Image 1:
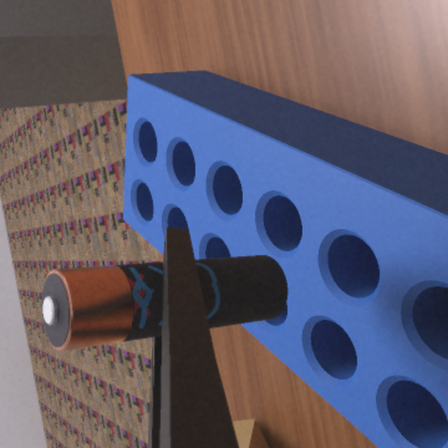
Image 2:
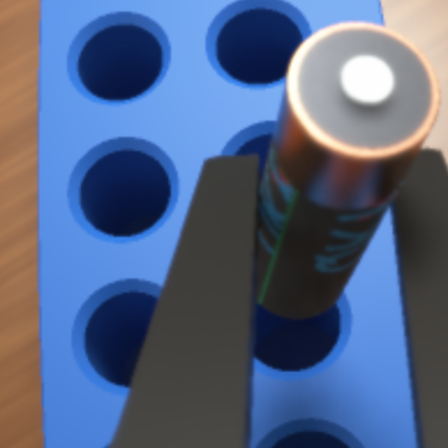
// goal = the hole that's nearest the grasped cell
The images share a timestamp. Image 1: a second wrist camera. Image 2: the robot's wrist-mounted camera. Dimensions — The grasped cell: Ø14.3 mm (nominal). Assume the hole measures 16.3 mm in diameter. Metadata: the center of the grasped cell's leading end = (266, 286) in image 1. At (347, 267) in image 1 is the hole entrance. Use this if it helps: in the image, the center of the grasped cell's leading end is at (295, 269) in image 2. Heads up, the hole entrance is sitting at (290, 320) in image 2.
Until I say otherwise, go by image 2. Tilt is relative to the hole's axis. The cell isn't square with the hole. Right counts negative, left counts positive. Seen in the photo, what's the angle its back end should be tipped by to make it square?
9°
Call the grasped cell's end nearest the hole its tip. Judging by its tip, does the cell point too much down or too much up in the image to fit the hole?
down
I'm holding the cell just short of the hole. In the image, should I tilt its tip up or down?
Up
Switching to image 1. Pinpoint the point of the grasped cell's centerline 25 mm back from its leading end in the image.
(172, 297)
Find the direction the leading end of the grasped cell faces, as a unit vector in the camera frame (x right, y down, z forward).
[0.85, 0.00, 0.53]
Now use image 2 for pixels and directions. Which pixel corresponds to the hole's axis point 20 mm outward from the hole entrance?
(284, 285)
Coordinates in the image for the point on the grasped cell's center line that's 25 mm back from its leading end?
(323, 195)
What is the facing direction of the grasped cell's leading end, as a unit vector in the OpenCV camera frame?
[-0.14, 0.55, 0.82]
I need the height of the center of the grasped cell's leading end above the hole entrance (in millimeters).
26.7 mm
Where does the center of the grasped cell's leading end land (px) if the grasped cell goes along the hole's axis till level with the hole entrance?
(301, 318)
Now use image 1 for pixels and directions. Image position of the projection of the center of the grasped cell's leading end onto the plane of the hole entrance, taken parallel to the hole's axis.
(348, 261)
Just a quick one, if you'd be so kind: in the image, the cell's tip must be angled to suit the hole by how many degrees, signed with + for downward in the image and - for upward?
-8°
